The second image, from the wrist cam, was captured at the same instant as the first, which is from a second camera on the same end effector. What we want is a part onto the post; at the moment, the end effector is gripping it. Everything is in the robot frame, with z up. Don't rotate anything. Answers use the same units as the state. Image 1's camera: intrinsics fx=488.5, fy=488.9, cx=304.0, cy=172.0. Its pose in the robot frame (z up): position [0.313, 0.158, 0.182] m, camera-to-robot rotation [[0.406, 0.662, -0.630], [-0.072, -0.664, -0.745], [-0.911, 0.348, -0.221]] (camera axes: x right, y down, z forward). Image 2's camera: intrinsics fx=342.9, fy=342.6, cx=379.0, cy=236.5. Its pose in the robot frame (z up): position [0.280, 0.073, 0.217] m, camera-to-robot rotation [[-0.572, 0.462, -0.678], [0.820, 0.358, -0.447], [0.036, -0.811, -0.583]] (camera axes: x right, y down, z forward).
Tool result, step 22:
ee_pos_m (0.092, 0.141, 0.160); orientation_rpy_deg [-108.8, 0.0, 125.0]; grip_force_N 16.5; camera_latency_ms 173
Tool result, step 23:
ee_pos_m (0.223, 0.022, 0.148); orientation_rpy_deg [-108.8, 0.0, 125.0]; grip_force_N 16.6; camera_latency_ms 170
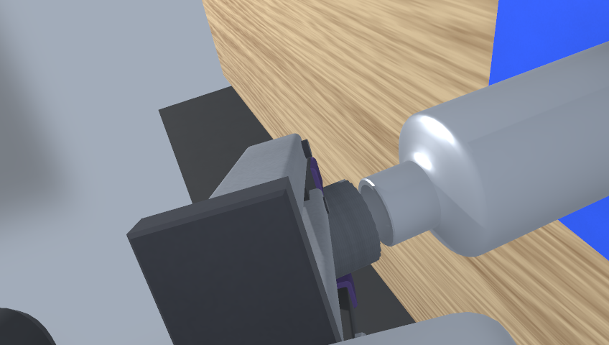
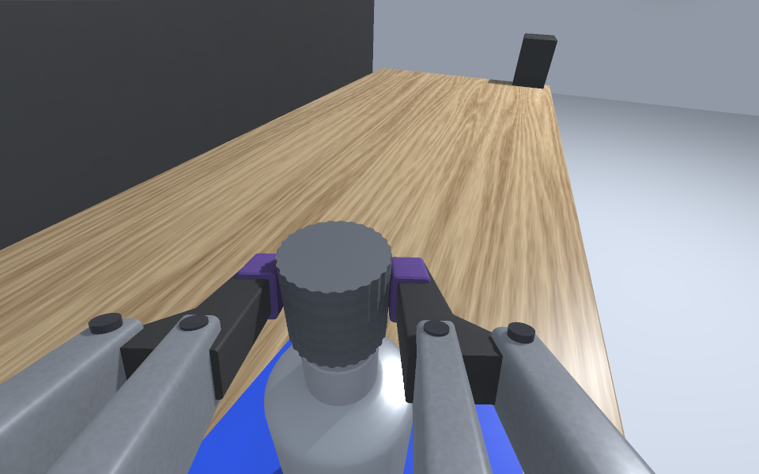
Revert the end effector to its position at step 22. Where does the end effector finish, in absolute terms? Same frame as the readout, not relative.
(0.092, 0.141, 0.160)
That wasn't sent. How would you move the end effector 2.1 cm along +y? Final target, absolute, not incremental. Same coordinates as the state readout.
(0.223, 0.043, 0.148)
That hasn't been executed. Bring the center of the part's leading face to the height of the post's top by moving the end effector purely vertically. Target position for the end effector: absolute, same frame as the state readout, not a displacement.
(0.223, 0.022, 0.142)
